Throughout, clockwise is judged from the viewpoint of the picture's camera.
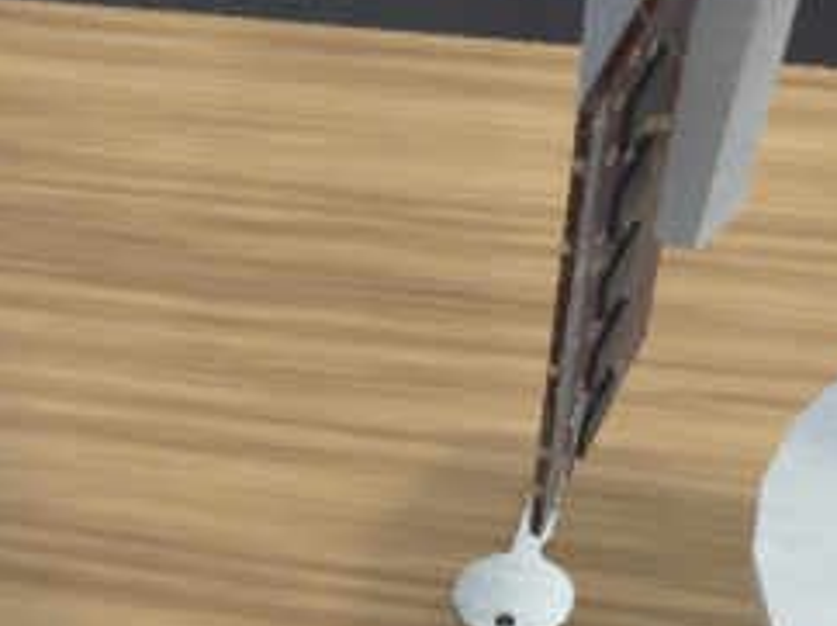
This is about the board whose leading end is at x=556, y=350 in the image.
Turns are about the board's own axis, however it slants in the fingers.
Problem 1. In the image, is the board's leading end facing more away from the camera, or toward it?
toward
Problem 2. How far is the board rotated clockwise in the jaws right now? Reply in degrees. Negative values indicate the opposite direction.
8
